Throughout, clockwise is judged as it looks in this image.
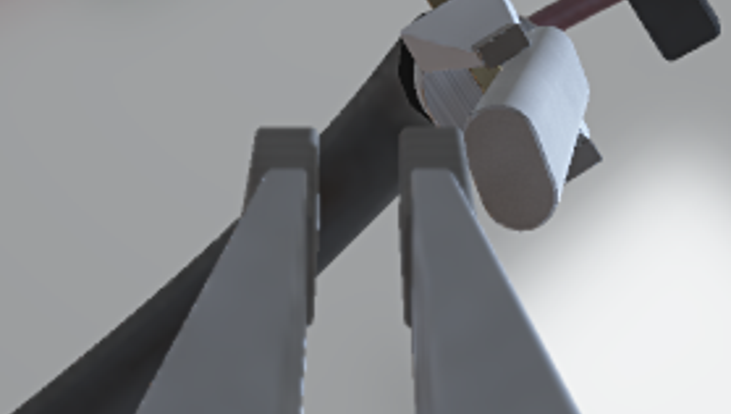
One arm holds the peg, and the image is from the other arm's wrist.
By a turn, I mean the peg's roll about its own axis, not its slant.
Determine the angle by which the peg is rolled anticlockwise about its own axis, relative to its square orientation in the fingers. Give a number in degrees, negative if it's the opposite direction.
-11.2
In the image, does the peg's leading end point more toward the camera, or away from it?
toward
